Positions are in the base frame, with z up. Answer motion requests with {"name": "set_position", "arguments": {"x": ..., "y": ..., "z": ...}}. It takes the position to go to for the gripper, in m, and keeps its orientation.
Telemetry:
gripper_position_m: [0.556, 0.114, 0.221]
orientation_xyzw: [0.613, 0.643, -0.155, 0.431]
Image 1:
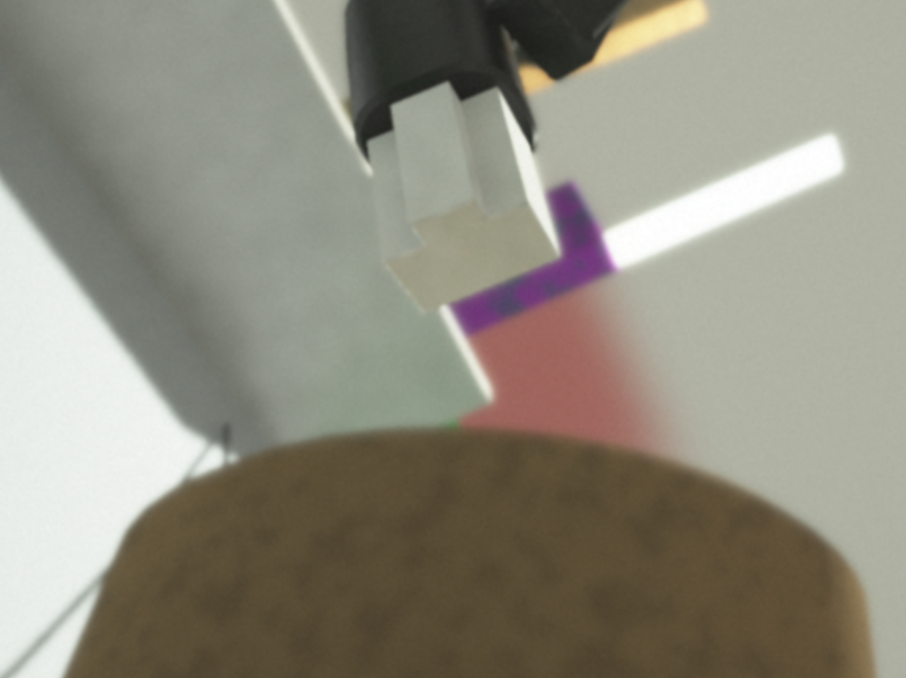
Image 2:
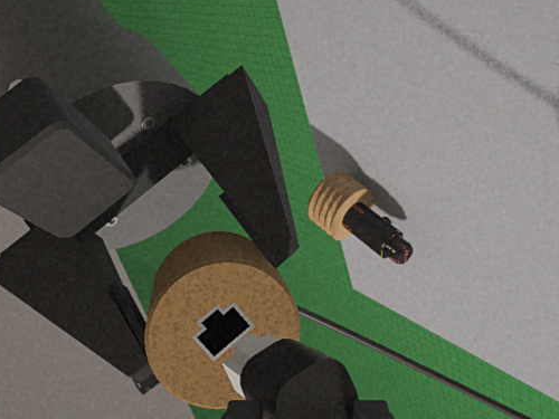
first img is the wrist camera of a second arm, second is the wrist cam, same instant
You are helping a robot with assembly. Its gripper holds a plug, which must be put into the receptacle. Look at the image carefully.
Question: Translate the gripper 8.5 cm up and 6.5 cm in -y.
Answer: {"name": "set_position", "arguments": {"x": 0.556, "y": 0.049, "z": 0.306}}
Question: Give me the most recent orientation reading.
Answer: [0.613, 0.643, -0.155, 0.431]
